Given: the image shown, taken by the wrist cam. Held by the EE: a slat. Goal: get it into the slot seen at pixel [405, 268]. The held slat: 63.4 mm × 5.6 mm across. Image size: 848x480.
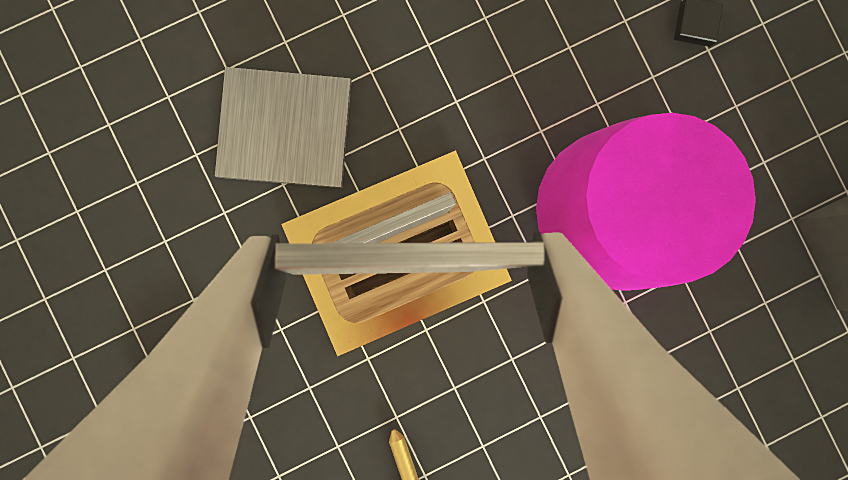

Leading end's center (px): (383, 265)
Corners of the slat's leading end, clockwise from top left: (293, 258), (467, 257), (468, 272), (293, 274)
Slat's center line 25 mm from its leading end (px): (391, 262)
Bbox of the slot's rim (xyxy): [344, 237, 465, 299]
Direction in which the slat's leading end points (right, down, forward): [-0.18, 0.08, 0.98]
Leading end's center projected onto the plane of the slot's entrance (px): (390, 262)
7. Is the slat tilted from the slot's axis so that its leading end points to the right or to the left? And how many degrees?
9° left
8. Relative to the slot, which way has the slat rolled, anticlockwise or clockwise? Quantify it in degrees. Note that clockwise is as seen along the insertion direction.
22° clockwise
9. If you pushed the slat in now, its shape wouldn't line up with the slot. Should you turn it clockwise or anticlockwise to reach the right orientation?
Turn it anticlockwise.
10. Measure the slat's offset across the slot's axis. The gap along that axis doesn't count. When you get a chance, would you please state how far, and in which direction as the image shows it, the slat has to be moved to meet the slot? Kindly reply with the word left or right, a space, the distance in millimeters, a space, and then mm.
right 7.7 mm
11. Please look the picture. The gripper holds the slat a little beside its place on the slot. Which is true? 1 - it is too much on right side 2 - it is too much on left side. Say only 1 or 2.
2
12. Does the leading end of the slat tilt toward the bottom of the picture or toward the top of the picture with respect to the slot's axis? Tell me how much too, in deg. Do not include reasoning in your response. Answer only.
3° down
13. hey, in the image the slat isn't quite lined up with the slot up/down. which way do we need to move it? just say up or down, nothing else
down
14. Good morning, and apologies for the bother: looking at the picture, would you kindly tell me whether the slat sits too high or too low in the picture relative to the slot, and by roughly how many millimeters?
Too high, by 3.1 mm
